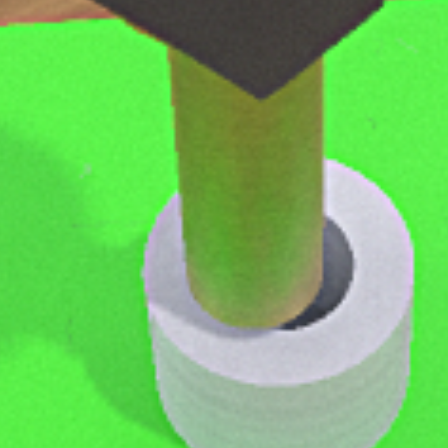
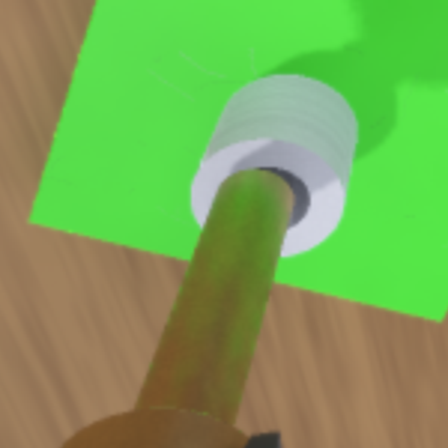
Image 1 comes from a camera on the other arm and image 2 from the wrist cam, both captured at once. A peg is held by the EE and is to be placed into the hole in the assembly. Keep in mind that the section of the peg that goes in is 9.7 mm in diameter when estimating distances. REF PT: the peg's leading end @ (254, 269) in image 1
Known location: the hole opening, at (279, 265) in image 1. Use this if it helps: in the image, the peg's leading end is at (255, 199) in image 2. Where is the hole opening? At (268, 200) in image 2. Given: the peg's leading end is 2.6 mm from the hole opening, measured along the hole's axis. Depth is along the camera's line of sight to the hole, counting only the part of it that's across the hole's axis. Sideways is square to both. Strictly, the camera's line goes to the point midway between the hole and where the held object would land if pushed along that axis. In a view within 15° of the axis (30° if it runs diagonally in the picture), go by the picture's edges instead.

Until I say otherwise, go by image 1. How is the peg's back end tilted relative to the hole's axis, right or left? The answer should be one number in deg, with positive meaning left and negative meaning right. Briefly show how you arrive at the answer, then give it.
Leading end at (254, 269)
20 mm back along its center line: (248, 109)
If it were straight, that would be at (246, 110)
The difference has a component of 2.5 px right
At about 15.73 px/mm, that's 2.5 / 15.73 = 0.2 mm
Its back end leans asin(0.2 / 20) = 1° that way, so its leading end points left
So: -1
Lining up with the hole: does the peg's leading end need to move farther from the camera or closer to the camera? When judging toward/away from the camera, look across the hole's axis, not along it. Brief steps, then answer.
Image 1: leading end at (254, 269), hole at (279, 265)
Image 2: leading end at (255, 199), hole at (268, 200)
Let g be the gap along the axis, d the offset away from image 1's camera, and s the offset to the right in image 1
s ≈ -1.7 mm
In image 1 it looks -0.2 mm out along the axis: 0.51 g + 0.86 d + 0.01 s = -0.2
In image 2 it looks 0.2 mm out along the axis: 0.65 g + 0.08 d + 0.76 s = 0.2
Solving: g = 2.5 mm, d = -1.7 mm
So: farther
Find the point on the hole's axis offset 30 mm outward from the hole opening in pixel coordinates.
(269, 17)
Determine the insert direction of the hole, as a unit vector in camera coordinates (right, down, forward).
[-0.01, 0.54, 0.84]
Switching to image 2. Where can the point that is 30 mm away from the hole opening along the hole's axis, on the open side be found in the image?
(210, 390)
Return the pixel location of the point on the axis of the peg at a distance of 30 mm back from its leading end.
(191, 397)
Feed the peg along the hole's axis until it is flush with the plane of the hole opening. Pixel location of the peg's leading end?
(259, 186)
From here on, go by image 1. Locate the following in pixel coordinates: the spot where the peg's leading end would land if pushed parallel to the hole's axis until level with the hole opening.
(255, 287)
